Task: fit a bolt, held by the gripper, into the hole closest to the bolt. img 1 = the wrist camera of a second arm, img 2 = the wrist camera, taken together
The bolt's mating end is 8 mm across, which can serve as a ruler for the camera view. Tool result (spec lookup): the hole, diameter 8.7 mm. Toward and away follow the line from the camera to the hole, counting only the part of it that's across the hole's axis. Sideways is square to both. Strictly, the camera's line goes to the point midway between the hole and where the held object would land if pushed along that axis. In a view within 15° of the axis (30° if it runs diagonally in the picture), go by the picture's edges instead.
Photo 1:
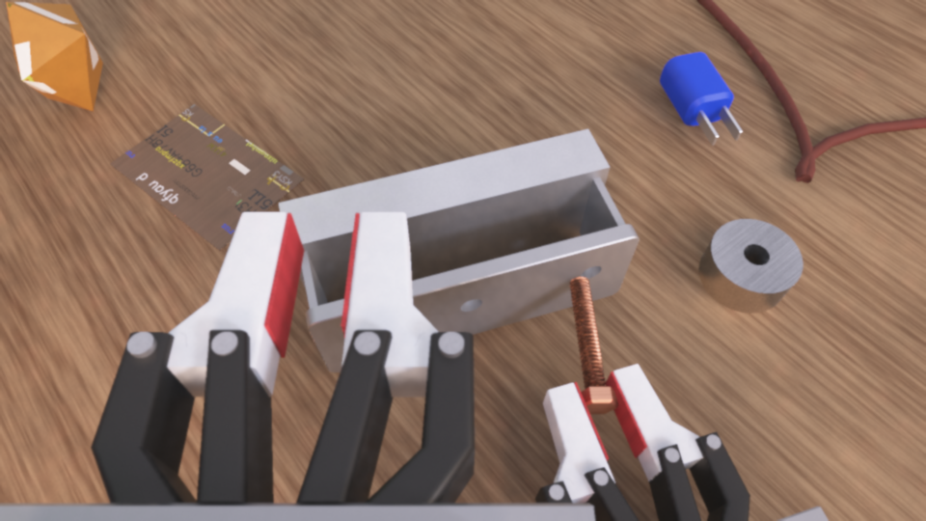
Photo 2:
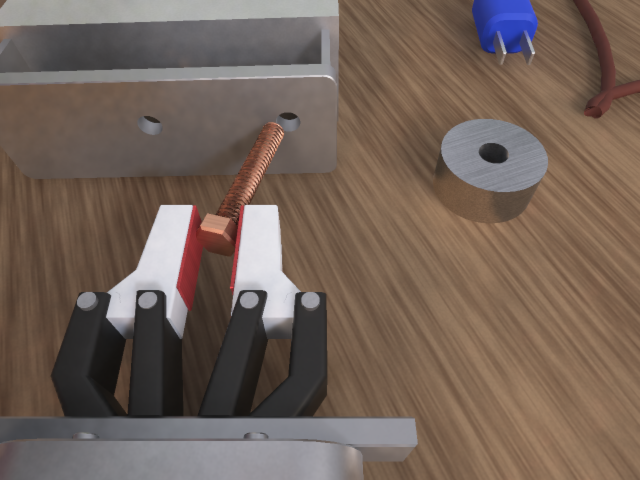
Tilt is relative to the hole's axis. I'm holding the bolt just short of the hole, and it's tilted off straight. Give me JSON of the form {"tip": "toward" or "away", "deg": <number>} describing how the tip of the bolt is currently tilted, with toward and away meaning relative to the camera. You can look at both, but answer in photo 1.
{"tip": "away", "deg": 7.9}
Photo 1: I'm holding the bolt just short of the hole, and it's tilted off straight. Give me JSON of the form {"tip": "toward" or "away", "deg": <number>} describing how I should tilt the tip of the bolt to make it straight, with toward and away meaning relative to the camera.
{"tip": "toward", "deg": 7.9}
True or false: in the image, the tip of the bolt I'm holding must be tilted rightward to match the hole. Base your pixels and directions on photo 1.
False
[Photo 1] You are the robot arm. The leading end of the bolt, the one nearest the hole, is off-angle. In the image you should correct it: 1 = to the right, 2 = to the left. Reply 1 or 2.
2
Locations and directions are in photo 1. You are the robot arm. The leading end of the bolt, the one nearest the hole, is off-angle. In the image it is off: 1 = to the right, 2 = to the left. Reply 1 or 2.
1
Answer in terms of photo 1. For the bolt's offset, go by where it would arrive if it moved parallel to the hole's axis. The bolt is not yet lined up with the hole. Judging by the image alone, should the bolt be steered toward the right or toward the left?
Toward the right
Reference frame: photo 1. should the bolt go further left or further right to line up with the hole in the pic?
further right
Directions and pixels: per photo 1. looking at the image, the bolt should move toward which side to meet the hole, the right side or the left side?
the right side
